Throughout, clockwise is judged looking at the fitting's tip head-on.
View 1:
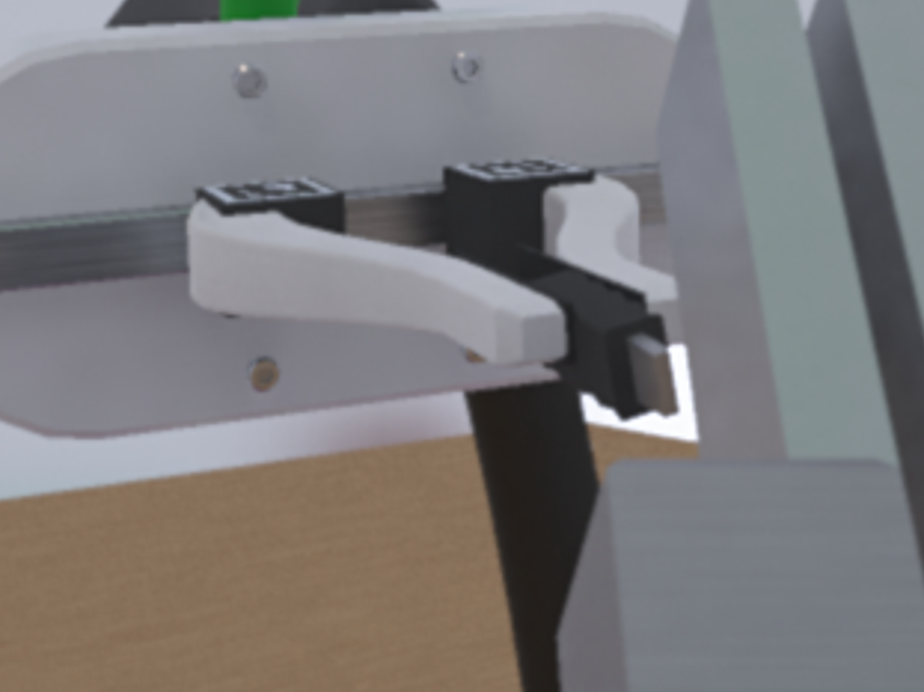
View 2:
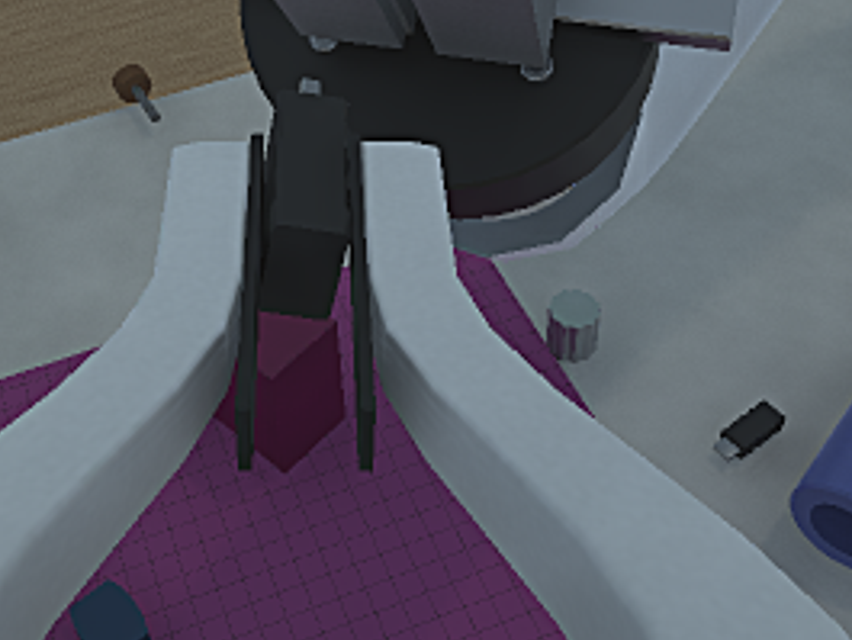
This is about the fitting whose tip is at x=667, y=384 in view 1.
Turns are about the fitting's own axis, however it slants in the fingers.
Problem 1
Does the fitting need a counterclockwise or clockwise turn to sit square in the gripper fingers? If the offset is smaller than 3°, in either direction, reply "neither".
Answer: clockwise
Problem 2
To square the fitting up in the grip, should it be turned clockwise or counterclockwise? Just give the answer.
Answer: clockwise
